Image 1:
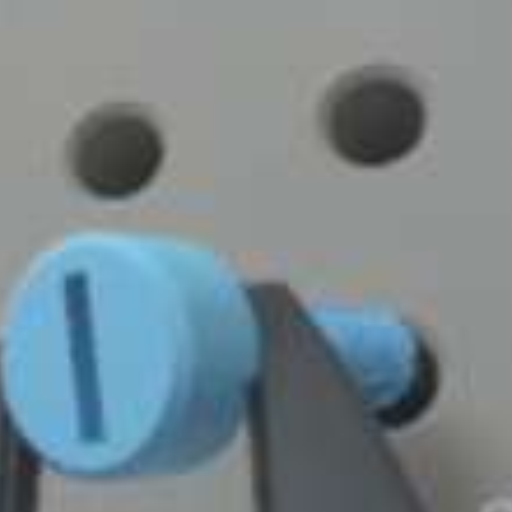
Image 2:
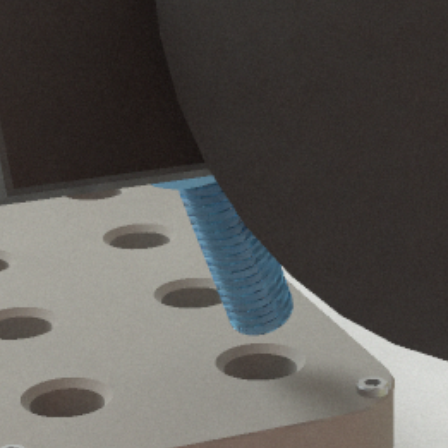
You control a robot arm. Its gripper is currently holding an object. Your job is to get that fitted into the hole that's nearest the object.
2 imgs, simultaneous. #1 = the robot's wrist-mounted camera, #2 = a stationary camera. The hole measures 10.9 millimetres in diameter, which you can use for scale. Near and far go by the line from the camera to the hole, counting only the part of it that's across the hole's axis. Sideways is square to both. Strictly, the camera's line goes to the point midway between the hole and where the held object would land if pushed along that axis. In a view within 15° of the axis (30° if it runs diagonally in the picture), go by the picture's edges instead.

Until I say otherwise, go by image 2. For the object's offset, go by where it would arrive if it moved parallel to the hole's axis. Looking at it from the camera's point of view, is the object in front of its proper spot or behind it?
front

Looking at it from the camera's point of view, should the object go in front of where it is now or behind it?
behind

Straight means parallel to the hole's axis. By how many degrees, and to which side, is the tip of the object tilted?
13° to the right

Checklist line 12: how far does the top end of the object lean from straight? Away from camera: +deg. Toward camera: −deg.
-23°
